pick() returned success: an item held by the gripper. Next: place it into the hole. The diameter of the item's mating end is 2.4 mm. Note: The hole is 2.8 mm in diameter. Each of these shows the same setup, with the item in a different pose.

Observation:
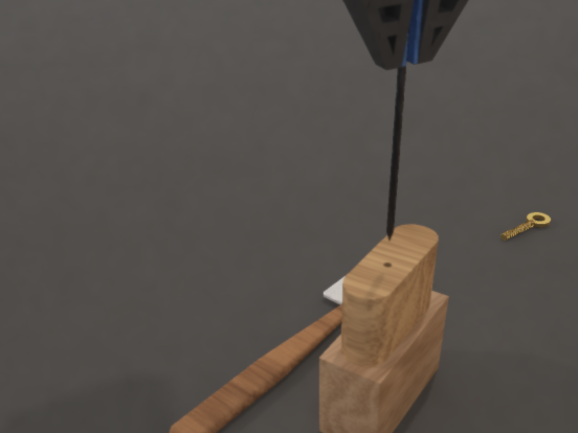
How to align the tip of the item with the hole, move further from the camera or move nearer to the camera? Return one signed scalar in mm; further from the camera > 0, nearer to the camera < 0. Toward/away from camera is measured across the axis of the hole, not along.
0.0

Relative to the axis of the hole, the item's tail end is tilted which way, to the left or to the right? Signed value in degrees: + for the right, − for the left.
0

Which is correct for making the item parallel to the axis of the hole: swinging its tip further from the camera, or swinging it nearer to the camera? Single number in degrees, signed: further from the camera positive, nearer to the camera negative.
0

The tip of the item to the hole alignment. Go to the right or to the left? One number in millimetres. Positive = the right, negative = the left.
0.0

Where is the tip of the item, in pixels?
(389, 240)

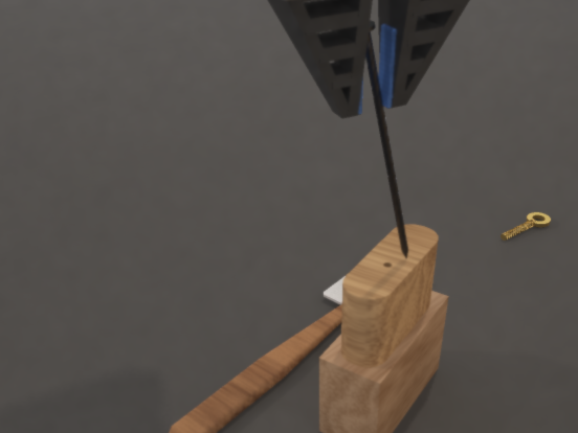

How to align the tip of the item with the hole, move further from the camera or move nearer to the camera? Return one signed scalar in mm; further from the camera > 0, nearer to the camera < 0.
-4.3

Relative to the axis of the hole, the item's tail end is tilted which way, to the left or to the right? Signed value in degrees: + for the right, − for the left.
-12

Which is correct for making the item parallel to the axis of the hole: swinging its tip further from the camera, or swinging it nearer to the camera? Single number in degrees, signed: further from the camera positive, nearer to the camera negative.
-8

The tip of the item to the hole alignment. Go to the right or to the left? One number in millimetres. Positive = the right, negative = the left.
-6.0

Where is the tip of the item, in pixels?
(406, 258)

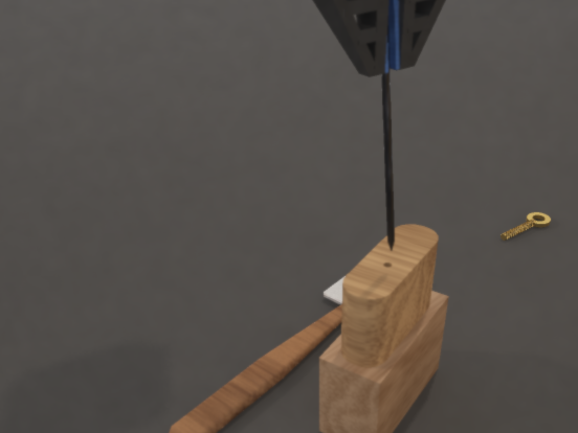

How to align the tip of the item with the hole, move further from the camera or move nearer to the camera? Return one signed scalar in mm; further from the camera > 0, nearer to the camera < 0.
1.8

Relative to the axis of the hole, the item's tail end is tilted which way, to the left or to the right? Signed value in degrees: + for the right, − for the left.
-5

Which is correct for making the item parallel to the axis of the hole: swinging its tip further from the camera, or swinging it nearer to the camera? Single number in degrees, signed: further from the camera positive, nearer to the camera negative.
5

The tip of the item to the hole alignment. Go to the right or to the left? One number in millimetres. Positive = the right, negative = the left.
-0.9

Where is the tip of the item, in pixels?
(391, 250)
